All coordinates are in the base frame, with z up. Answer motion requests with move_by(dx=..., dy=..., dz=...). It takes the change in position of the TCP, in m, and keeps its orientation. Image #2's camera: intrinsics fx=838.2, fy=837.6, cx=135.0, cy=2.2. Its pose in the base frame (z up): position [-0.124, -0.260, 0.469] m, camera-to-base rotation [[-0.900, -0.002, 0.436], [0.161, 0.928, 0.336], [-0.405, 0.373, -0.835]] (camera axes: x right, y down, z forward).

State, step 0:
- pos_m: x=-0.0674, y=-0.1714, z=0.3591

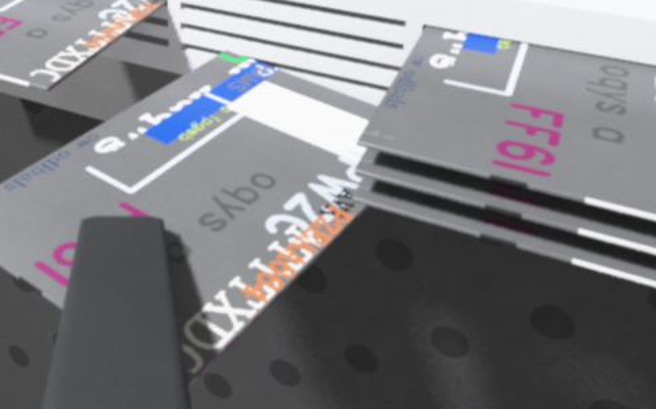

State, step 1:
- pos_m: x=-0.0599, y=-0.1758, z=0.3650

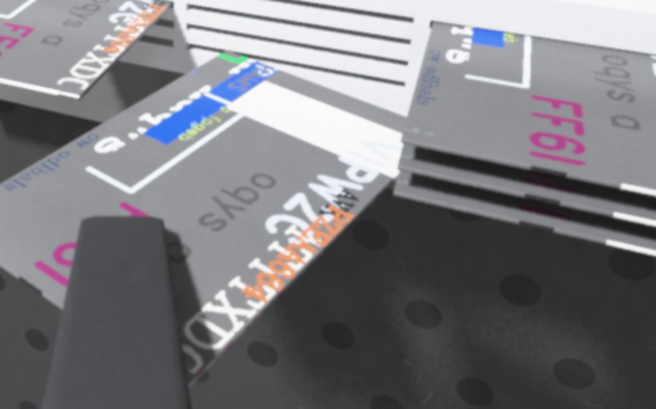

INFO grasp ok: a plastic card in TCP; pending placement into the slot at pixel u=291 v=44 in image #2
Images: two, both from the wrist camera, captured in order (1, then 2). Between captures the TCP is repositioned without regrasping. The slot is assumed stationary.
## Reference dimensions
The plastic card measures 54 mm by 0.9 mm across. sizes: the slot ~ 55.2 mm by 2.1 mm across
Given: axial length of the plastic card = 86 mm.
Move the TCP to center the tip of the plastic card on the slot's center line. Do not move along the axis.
move_by(dx=0.0114, dy=-0.0031, dz=0.0000)
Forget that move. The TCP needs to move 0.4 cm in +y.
move_by(dx=0.0000, dy=0.0040, dz=0.0000)
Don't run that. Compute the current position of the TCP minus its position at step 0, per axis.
x=0.0075, y=-0.0044, z=0.0059
